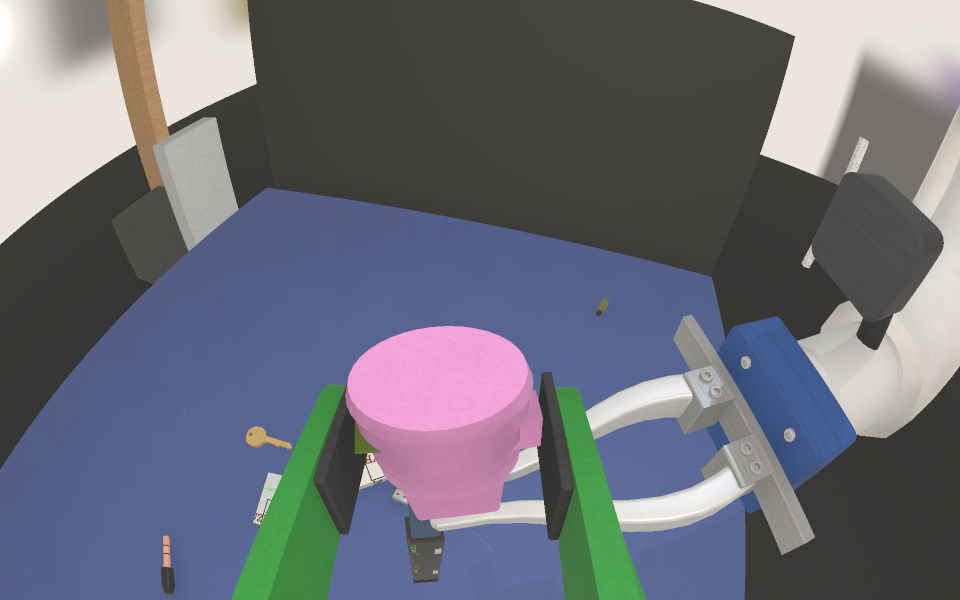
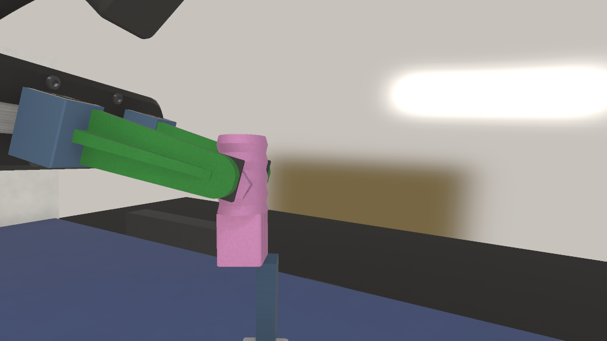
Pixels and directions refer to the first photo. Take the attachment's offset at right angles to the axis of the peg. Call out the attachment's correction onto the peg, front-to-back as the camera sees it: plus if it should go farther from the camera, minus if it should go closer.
+7.3 mm
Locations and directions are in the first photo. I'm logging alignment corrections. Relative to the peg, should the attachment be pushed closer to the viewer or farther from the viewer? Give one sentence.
It should be pushed farther from the viewer.
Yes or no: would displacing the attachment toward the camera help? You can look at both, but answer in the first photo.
No
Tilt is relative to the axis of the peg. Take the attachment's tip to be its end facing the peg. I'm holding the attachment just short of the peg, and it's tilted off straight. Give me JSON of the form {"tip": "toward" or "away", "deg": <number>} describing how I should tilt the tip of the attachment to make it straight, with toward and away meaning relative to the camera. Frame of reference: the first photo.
{"tip": "toward", "deg": 3.7}
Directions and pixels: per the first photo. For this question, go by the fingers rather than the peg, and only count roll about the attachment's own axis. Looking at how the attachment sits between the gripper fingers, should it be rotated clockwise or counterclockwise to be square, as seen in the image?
Clockwise
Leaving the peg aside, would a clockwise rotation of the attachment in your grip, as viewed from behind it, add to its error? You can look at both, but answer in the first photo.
No
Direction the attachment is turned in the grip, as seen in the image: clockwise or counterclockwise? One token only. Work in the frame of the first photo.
counterclockwise
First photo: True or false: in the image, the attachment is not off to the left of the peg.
True
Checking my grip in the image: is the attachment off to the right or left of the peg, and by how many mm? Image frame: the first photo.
Right, 7.7 mm
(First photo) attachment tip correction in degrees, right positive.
-6.5
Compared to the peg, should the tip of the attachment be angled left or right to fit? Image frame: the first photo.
Left.
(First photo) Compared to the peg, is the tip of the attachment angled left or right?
Right.
